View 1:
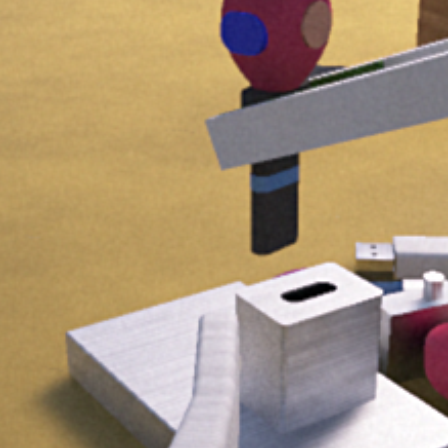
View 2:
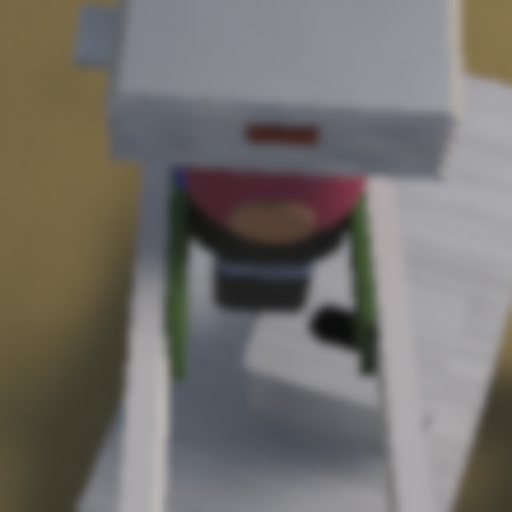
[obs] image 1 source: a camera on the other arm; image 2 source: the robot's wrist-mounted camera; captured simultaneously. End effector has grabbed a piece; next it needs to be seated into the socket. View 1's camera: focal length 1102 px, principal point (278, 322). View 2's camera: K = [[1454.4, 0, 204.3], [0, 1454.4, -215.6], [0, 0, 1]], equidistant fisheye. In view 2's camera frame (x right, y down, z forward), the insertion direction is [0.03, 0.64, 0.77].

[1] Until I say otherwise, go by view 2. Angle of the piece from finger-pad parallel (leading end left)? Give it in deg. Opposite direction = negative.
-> 3
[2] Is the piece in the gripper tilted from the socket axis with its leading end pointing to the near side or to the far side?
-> Near side
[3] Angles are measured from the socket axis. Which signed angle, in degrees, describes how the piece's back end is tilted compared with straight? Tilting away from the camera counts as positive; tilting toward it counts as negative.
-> +2°
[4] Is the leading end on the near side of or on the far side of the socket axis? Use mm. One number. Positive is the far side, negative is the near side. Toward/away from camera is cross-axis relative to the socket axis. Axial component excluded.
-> -1.8
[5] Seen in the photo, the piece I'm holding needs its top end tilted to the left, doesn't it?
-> Yes
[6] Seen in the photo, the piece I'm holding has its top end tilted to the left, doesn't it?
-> No
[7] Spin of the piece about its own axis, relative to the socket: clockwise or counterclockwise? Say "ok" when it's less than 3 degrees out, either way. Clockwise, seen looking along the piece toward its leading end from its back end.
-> Counterclockwise
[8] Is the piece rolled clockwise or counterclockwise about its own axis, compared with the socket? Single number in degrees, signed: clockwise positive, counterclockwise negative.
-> -15
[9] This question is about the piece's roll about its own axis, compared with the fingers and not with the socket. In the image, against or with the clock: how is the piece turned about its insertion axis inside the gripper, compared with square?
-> with the clock
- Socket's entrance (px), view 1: (309, 291)
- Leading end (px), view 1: (274, 246)
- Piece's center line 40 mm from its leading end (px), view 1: (276, 52)
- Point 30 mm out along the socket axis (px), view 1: (312, 164)
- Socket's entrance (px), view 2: (357, 332)
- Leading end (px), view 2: (259, 298)
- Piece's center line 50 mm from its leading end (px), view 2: (278, 121)
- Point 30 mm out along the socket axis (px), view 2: (371, 257)
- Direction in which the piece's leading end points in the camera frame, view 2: [-0.01, 0.66, 0.75]
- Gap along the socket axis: 16.1 mm
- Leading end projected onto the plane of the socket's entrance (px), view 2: (259, 335)
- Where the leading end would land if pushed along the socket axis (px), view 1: (273, 315)
